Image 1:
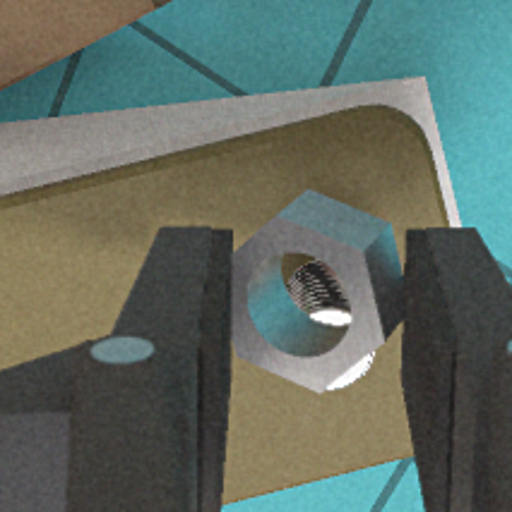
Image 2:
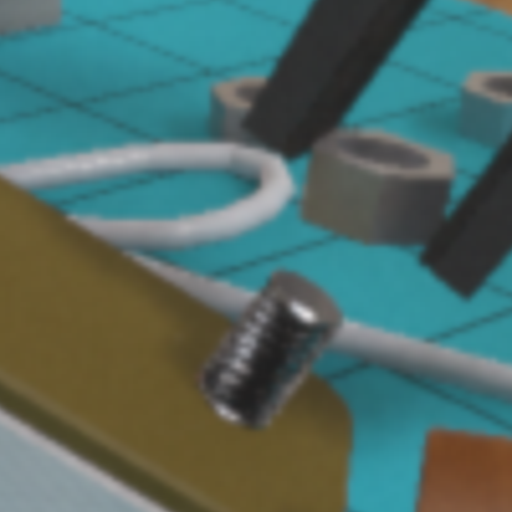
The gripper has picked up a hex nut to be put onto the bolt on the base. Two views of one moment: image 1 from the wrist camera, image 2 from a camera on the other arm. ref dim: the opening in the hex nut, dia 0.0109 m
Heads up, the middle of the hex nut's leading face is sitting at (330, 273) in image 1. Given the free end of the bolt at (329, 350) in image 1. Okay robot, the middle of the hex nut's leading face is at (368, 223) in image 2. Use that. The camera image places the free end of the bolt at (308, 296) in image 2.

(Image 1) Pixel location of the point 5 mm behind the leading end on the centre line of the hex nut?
(311, 291)
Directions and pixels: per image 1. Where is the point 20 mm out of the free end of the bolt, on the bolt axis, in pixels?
(335, 438)
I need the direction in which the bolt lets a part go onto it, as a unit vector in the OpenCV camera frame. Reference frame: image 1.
[-0.08, -0.20, 0.98]
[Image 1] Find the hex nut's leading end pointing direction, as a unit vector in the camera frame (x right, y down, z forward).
[0.31, -0.20, 0.93]
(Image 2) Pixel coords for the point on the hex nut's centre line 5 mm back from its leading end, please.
(377, 181)
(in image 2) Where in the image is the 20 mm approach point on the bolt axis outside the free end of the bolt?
(412, 156)
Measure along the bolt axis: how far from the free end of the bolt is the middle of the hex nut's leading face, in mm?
7 mm
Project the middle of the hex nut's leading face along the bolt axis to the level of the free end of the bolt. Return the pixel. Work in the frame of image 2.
(333, 270)
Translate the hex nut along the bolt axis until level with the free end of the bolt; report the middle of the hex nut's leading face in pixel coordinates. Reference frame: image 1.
(327, 249)
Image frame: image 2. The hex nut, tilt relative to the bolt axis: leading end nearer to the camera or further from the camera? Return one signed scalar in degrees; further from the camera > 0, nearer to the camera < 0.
-1
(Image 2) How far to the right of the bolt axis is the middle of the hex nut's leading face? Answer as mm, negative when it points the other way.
+1
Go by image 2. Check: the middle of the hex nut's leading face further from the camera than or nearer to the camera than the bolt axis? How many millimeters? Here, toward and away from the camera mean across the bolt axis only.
Further, 12 mm
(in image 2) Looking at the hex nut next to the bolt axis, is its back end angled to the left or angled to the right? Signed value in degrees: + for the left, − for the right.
+23
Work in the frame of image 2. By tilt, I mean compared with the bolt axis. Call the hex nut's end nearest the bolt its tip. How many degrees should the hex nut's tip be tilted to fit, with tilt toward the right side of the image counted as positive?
-23°
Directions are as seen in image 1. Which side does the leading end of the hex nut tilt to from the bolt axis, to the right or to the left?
Right
